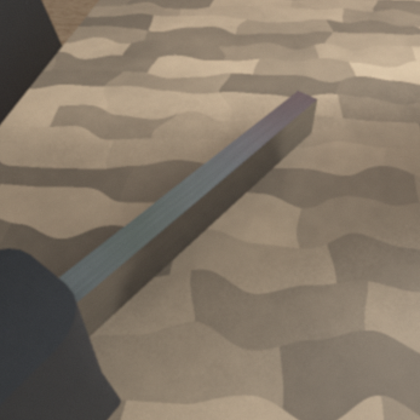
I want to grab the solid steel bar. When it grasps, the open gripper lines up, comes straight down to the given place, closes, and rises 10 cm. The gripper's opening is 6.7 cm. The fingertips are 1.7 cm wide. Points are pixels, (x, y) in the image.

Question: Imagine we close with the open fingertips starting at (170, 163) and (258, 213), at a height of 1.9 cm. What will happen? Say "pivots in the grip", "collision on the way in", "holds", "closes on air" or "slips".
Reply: holds
